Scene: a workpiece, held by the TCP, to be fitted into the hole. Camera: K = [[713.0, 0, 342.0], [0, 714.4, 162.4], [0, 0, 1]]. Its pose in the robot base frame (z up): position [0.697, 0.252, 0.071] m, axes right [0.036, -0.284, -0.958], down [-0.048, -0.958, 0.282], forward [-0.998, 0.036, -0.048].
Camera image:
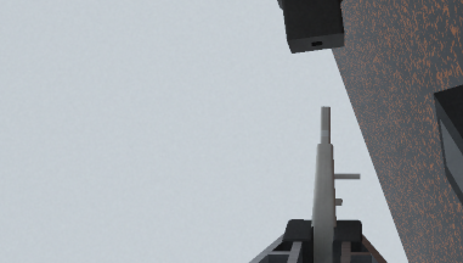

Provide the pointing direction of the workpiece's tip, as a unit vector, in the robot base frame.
[-0.10, 0.95, -0.30]
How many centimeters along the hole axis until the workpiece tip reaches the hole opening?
1.5 cm
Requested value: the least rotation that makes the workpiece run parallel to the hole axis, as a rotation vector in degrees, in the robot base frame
[8, -1, -6]
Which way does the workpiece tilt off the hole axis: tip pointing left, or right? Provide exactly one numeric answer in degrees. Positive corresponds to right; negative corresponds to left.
8.2
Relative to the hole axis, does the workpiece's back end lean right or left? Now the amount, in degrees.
Left, 8.2 deg
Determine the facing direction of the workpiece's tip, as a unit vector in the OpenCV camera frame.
[0.01, -0.99, 0.15]
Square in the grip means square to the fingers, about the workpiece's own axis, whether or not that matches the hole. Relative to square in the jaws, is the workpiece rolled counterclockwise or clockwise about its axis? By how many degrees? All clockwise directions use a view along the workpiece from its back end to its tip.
Hard to tell from this view: probably between 21.0 deg clockwise and 12.0 deg counterclockwise. A closer look or another angle would help.
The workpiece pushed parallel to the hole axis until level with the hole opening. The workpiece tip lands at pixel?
(318, 51)
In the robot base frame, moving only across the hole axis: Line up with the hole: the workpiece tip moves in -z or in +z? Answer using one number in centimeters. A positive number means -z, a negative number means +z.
0.0
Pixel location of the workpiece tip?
(325, 108)
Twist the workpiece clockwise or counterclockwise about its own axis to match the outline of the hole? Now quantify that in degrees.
Unclear from this view: probably between 15.0 deg clockwise and 17.0 deg counterclockwise. A closer look or another angle would help.
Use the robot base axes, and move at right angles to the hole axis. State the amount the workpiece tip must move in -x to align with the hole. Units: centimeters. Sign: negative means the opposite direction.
-1.0
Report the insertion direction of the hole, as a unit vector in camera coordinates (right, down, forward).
[-0.13, -0.99, 0.04]
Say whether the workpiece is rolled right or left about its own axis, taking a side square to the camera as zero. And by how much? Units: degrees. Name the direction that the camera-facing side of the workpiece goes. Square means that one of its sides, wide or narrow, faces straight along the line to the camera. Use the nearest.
Hard to tell from this view: somewhere between 7.0 deg left and 25.0 deg right. A closer look or another angle would help.
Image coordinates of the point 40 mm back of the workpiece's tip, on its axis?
(323, 257)
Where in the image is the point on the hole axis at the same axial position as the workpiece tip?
(324, 103)
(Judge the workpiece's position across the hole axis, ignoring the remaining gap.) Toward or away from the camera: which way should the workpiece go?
Toward the camera
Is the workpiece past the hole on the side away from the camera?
Yes
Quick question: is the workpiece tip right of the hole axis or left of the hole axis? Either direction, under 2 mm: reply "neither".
neither
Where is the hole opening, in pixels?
(316, 43)
